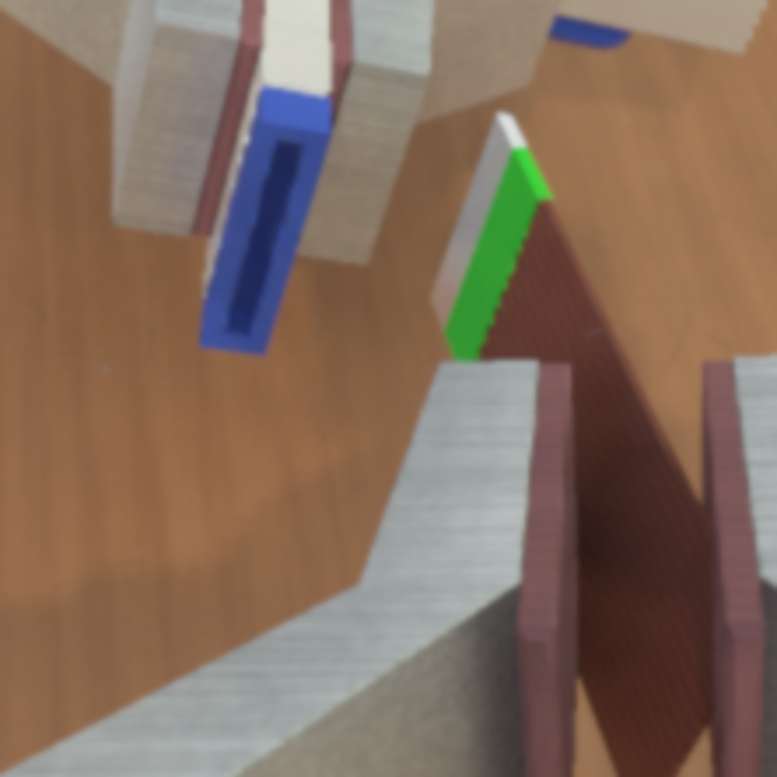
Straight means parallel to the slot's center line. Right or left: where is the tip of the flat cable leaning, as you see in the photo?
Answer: left
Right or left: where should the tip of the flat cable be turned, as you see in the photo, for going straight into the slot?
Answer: right
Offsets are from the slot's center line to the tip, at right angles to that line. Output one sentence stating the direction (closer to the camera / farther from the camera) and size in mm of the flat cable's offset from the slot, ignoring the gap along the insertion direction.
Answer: The flat cable is 2.7 mm closer to the camera.
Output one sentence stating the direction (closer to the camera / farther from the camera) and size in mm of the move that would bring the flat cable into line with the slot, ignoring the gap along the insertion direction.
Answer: Move it 2.7 mm farther from the camera.
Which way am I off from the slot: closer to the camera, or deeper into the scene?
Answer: Closer to the camera.
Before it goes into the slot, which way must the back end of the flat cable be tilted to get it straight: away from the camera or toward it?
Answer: The back end must be tilted 4° toward the camera.
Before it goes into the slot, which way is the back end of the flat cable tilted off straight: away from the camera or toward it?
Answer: The back end is tilted 4° away from the camera.
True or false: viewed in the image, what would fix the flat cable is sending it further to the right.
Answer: False
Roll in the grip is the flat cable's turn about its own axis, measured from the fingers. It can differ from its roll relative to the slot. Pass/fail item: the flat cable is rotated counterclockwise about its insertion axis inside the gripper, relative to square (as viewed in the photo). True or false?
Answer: False
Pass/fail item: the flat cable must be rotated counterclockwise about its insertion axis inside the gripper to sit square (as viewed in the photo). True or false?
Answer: True
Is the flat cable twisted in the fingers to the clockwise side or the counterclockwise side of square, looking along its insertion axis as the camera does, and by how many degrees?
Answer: the clockwise side, 22 degrees
